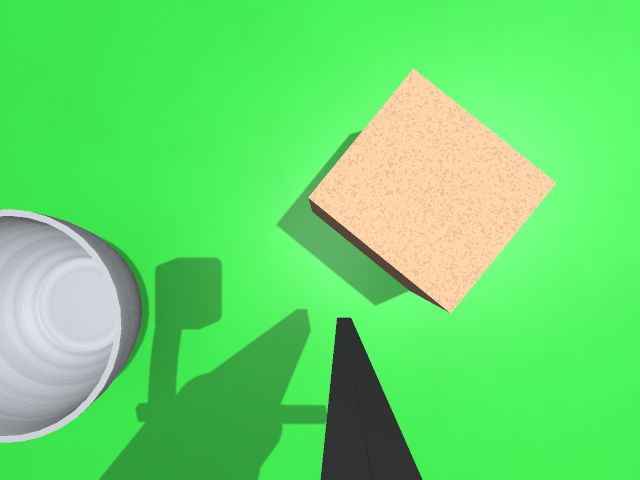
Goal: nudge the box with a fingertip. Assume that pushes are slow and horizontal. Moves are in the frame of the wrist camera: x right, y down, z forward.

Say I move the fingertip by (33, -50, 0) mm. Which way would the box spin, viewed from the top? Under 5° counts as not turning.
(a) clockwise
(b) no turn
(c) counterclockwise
b
